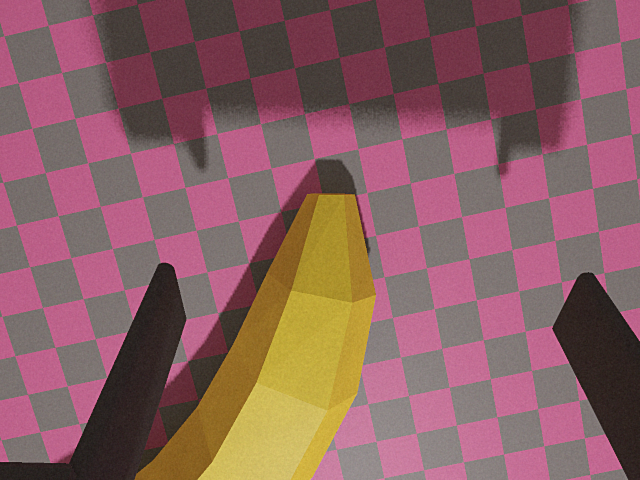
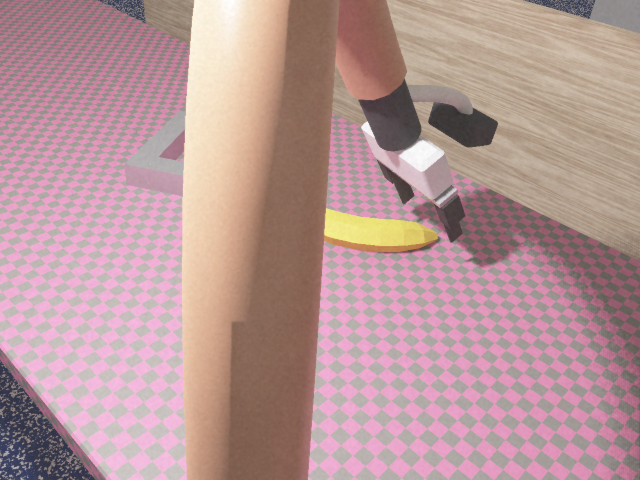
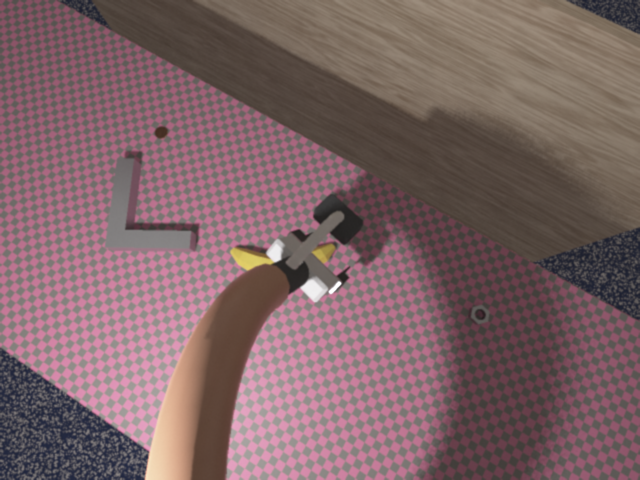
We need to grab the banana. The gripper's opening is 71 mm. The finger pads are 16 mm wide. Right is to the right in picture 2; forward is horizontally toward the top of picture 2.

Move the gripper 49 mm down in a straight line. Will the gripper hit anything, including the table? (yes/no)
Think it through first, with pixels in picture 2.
Path of the gripper's tip: (431, 218) to (423, 255)
Height above the table: 39 mm to -11 mm
After 36 mm, a finger hits the table at (444, 270).
Answer: yes
